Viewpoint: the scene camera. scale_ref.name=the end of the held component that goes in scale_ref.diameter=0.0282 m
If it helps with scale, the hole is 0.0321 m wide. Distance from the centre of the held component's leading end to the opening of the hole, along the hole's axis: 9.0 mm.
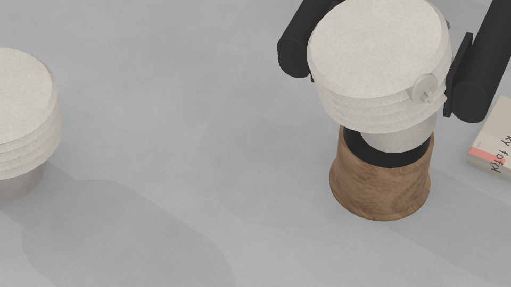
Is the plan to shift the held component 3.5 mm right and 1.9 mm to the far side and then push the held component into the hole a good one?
No. That move goes the wrong way. Swing the held component's rear end 15° right and 5° to the far side, pivoting on its tip. Move the held component 3.5 mm left and 1.9 mm to the far side. Then push it straight in.

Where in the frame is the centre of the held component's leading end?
[398, 123]

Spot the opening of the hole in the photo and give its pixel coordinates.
[386, 134]

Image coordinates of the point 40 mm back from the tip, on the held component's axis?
[378, 50]

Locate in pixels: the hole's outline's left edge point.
[343, 127]

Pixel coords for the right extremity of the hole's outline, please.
[430, 141]

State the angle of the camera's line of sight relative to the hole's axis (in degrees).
42°

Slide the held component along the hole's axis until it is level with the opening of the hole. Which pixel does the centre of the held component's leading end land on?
[395, 139]

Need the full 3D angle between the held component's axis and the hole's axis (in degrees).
16°
